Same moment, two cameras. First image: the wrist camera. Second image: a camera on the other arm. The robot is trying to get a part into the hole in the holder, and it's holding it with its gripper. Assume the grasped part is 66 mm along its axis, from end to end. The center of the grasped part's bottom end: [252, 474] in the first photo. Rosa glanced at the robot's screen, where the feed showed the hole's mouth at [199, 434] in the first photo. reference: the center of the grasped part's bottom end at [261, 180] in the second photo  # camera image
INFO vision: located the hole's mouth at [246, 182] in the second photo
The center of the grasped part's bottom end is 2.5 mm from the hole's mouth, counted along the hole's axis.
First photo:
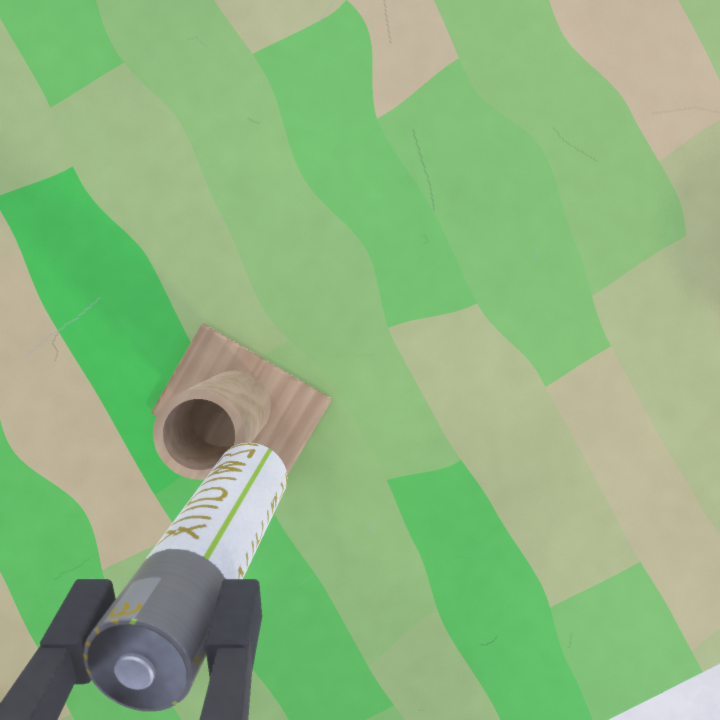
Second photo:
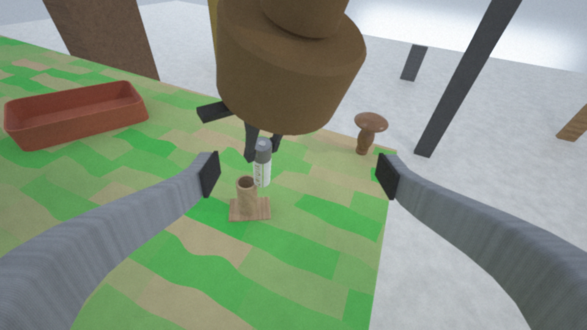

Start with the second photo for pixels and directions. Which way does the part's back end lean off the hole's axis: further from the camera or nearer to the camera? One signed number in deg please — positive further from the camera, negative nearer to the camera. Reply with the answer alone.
-14
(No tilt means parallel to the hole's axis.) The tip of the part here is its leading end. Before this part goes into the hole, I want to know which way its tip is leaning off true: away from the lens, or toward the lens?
Away from the lens
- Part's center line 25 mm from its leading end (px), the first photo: [220, 528]
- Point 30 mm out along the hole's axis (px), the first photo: [162, 464]
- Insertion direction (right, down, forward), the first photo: [0.00, -0.09, 1.00]
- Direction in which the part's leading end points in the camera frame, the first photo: [0.12, -0.30, 0.95]
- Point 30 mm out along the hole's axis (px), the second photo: [244, 161]
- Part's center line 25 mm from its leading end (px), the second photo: [262, 168]
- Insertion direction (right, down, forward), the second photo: [-0.07, 0.75, 0.66]
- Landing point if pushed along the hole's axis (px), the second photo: [261, 182]
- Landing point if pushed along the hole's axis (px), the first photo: [254, 471]
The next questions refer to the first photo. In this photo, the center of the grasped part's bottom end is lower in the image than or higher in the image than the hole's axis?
Lower
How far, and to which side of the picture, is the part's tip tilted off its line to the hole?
7° to the right
